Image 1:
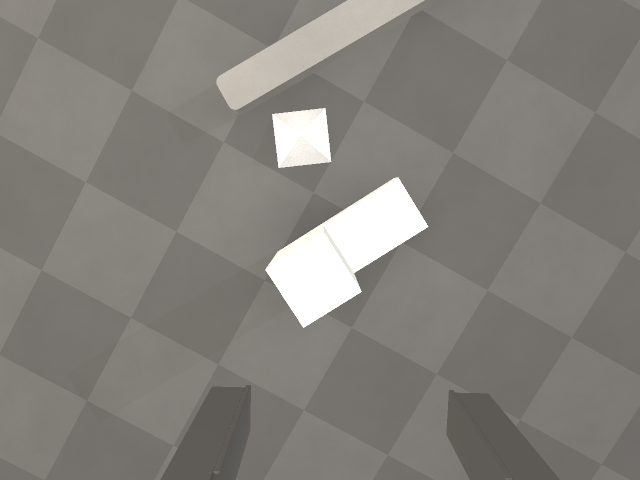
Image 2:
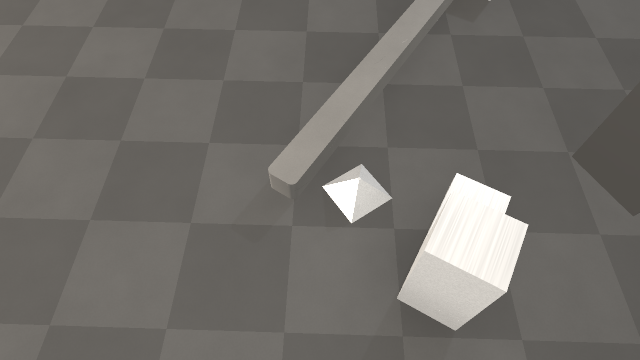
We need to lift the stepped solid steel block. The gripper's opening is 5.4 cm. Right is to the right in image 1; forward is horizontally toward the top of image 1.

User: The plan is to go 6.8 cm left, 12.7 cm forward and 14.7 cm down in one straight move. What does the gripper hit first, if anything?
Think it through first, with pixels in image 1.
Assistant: Path of the gripper's tip: (349, 409) to (211, 70)
Height above the table: 14.5 cm to -0.2 cm
After 18.1 cm, a finger hits the hammer at (272, 89).
Answer: The hammer
